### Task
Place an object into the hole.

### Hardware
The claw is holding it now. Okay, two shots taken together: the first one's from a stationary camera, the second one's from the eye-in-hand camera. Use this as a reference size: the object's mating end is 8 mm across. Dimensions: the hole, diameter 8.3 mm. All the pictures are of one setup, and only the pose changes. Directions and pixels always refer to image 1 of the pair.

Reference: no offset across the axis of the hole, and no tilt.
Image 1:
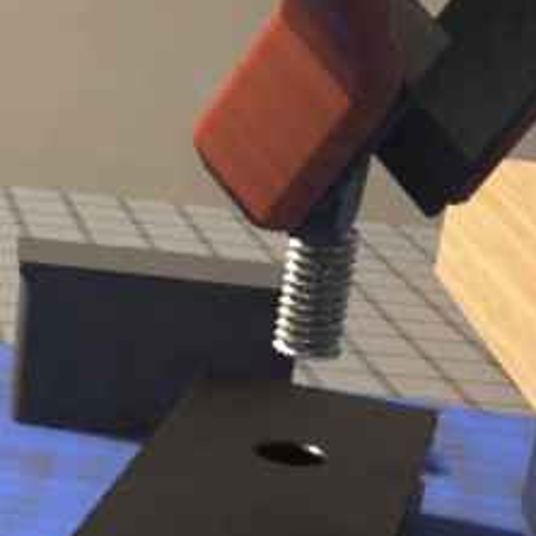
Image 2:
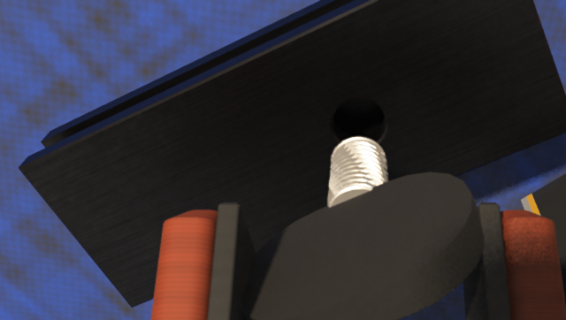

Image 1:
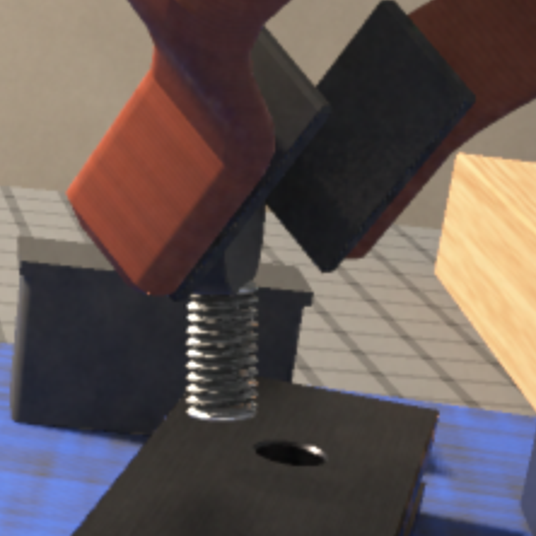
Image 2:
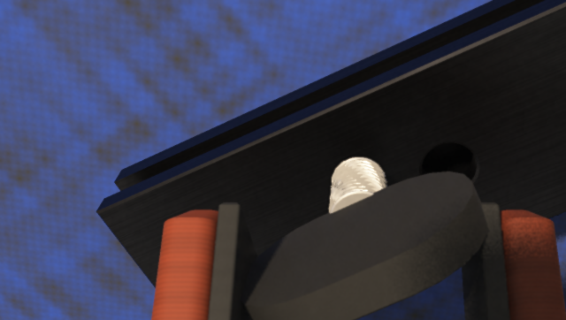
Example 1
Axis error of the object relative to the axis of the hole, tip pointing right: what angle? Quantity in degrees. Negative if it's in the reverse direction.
8

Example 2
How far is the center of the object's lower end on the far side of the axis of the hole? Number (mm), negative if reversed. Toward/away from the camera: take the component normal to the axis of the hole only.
-10.8

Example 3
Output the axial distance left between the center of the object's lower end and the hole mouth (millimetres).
6.6 mm

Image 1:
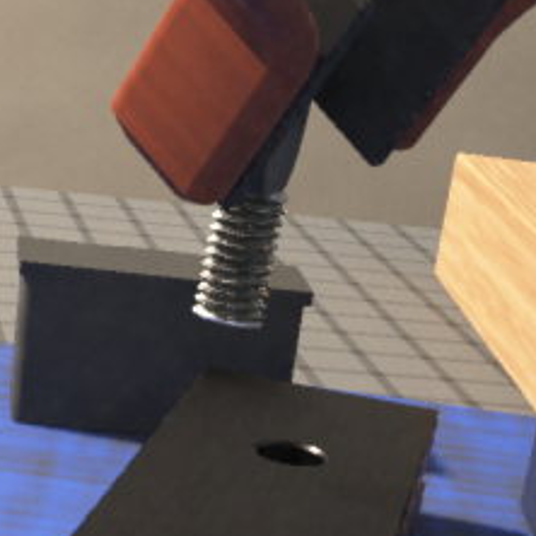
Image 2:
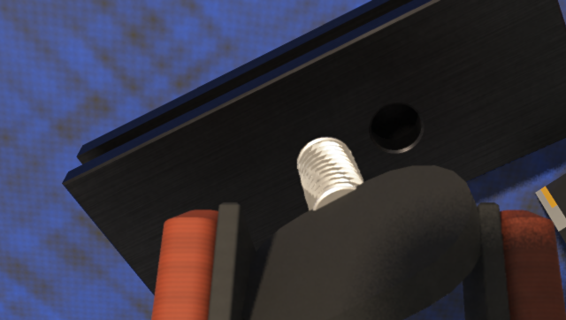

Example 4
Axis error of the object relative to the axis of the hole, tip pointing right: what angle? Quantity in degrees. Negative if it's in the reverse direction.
-4

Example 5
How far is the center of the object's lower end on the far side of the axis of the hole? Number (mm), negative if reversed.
-8.8

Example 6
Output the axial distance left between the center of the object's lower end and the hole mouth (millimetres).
16.8 mm

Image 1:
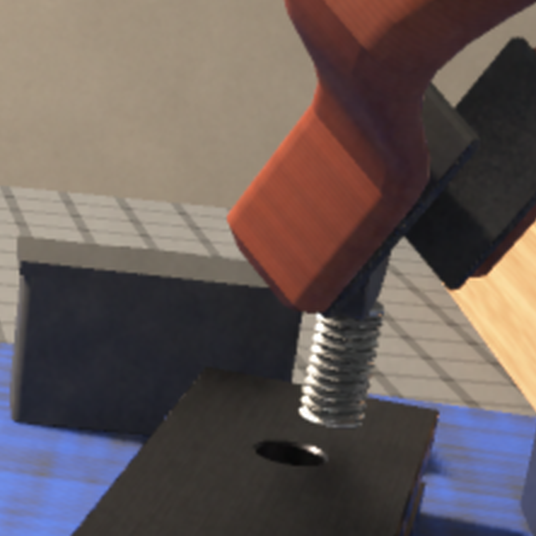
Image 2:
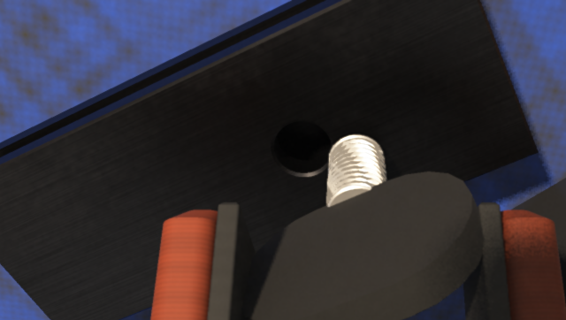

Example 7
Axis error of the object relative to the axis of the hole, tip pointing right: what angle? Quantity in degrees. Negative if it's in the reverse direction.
-1

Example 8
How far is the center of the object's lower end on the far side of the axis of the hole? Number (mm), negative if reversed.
6.6

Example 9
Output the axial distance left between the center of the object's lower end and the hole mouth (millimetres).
2.9 mm

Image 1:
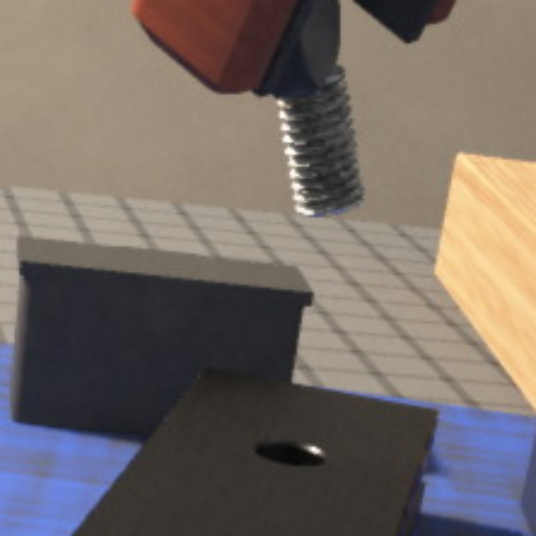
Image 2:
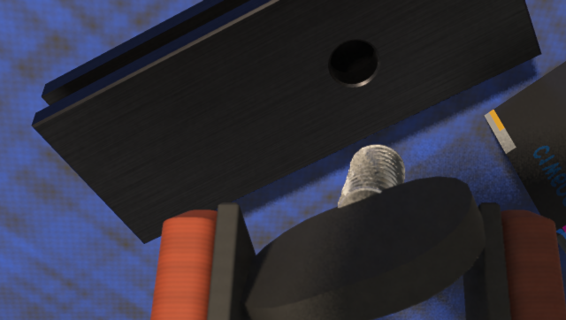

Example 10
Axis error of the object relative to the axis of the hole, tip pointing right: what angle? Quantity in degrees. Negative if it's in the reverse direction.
19

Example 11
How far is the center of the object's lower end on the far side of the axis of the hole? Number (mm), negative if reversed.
-1.7

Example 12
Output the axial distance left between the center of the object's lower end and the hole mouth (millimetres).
29.3 mm

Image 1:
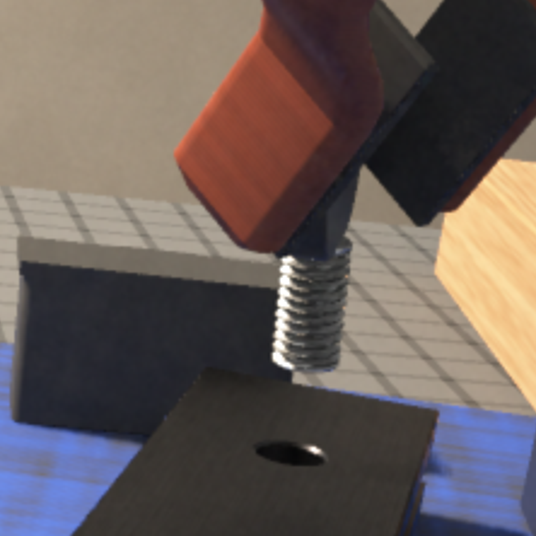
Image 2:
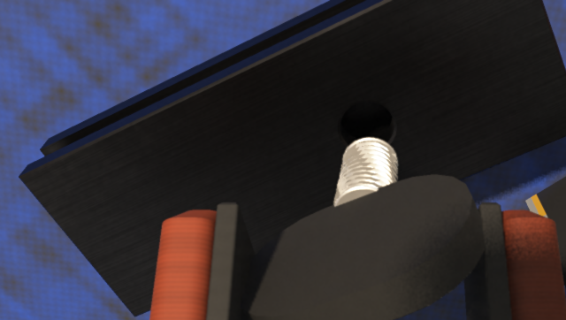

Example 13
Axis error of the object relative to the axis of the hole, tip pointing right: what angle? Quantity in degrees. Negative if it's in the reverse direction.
3

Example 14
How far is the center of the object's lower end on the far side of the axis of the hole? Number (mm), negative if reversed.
-0.1

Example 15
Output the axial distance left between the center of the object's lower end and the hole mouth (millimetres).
11.1 mm
